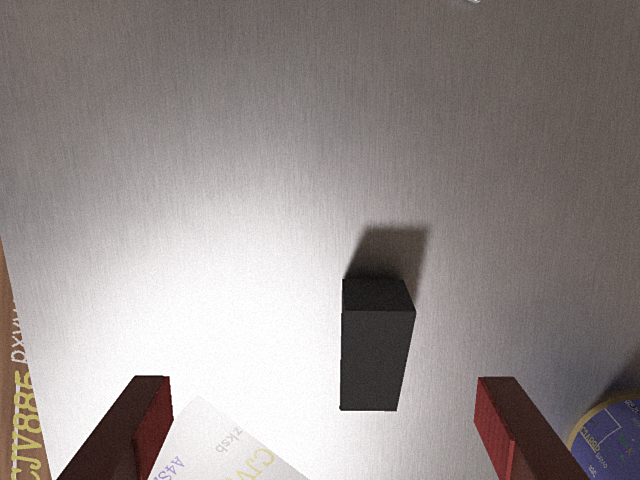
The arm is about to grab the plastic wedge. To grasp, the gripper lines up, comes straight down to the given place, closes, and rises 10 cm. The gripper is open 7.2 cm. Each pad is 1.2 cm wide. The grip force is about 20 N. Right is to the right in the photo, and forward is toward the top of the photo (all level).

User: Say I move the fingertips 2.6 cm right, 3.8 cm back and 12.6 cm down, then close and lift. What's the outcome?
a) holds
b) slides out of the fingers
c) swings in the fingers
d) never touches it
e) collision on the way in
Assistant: a
